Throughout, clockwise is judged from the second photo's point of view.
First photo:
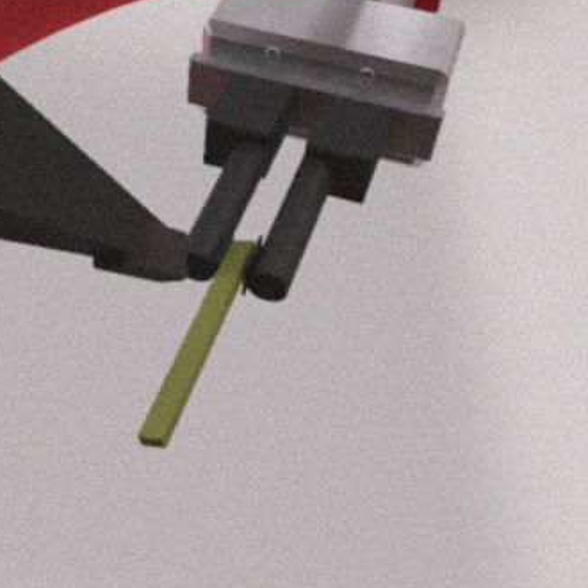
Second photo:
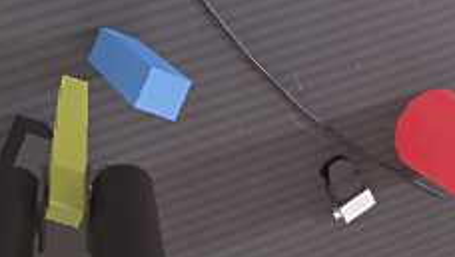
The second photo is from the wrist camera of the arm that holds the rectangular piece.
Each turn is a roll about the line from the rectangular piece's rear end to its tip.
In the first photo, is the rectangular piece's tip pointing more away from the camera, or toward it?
Toward
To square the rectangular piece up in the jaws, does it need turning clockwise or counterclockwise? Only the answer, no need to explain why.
Counterclockwise
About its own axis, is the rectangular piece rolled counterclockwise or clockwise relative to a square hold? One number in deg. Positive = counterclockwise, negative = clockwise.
-18
